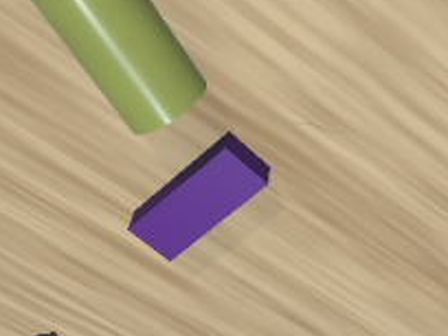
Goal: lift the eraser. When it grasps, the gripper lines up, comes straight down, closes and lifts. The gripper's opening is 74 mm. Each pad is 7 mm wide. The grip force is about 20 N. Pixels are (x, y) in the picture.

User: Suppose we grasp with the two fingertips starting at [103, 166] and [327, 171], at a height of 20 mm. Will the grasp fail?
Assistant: Yes
